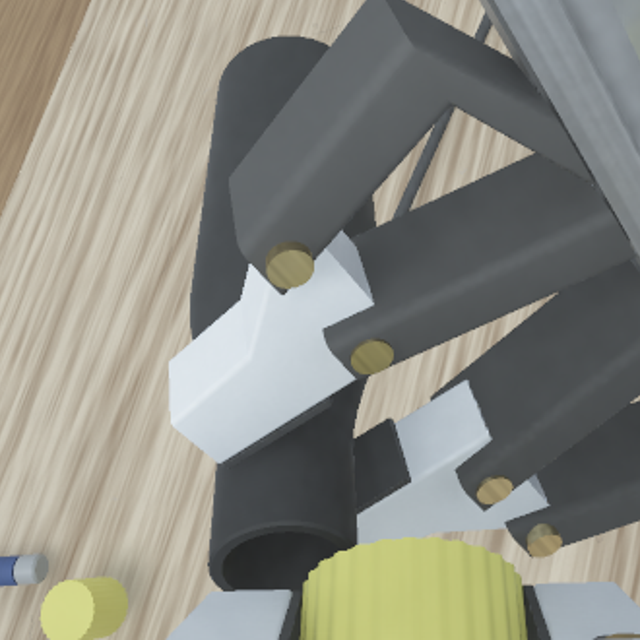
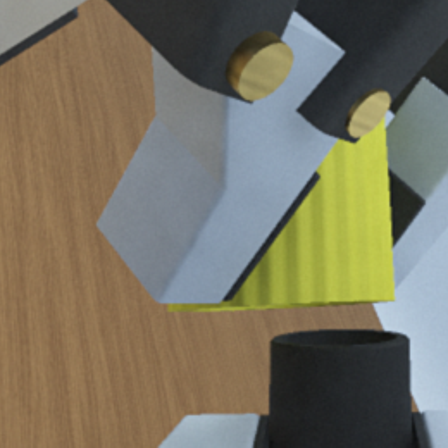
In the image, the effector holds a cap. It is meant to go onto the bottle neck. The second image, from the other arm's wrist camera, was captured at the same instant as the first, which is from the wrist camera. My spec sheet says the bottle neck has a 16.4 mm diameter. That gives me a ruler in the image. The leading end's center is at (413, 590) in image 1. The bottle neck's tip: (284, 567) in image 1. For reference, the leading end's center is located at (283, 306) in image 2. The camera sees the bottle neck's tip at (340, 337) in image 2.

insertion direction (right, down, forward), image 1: [-0.11, -0.60, 0.80]
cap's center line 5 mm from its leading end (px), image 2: (282, 256)
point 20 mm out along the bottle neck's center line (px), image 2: (338, 164)
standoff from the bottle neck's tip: 4.7 mm
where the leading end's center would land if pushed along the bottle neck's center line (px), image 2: (282, 354)
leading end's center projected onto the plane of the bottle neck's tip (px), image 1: (409, 550)
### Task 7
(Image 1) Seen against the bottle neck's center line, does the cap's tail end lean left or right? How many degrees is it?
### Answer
5° left
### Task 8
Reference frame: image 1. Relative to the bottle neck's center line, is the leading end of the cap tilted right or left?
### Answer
right
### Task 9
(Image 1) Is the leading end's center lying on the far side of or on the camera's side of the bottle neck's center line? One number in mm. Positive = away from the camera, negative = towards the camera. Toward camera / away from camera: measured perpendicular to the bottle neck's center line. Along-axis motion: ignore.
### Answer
-1.3
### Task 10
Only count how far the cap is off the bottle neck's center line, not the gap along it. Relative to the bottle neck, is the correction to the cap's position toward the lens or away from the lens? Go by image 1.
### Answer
Away from the lens
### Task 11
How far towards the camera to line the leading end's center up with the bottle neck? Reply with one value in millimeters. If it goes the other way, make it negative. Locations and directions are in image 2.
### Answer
-12.3
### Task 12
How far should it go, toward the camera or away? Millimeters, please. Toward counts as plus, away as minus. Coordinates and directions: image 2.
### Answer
-12.3 mm
